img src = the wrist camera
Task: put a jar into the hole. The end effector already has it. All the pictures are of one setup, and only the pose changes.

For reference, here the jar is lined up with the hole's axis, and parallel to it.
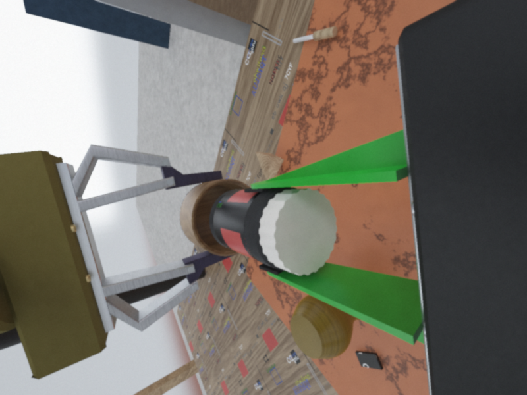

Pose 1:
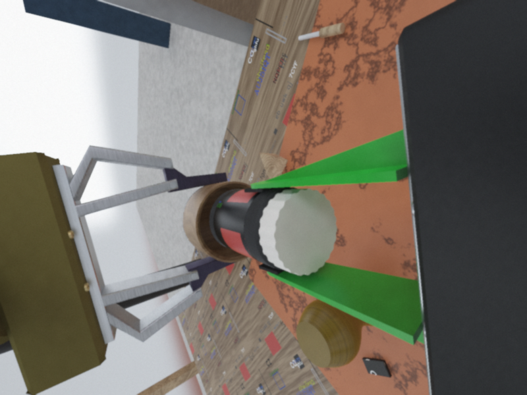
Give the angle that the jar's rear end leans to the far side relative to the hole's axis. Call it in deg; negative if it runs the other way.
0
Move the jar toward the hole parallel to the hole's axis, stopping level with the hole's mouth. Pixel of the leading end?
(236, 218)

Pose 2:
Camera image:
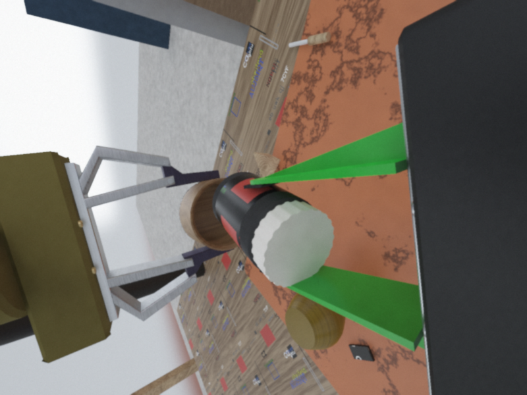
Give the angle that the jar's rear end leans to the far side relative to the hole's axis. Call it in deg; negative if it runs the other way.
-2
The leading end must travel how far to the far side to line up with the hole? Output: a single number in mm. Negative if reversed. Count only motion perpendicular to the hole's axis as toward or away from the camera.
2
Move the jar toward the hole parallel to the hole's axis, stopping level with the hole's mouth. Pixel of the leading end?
(226, 199)

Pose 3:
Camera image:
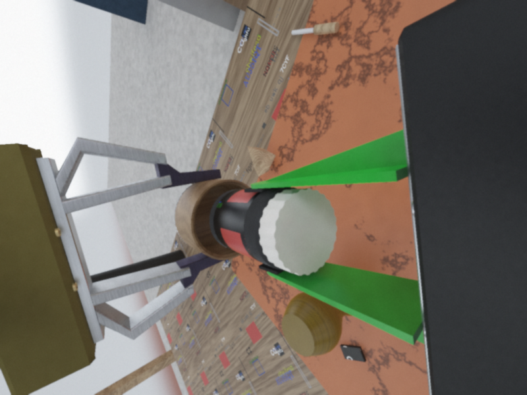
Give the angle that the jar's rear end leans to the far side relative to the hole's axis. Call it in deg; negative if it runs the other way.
-6
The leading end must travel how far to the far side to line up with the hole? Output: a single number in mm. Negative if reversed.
-3
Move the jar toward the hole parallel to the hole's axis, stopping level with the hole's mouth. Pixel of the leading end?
(233, 218)

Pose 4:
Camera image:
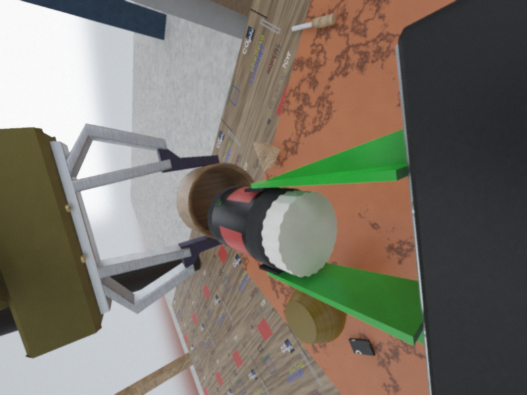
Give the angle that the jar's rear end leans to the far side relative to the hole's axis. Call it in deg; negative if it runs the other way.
2
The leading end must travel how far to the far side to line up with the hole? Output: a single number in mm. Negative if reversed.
-2
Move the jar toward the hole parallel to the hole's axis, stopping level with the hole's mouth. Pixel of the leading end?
(226, 214)

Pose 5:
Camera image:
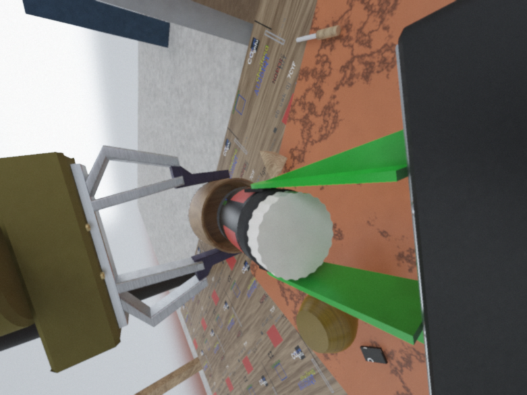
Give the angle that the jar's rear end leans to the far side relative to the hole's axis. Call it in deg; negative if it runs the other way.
-9
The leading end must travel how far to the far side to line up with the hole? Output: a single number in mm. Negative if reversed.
0
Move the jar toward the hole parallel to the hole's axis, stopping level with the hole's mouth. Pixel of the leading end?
(237, 214)

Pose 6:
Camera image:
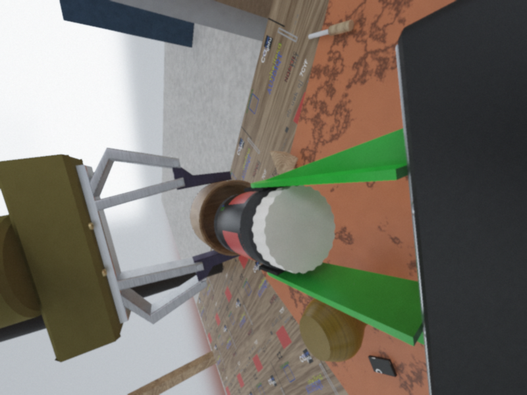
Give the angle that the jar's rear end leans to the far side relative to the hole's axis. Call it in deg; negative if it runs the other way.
-3
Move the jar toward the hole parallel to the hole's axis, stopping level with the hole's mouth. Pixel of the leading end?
(236, 221)
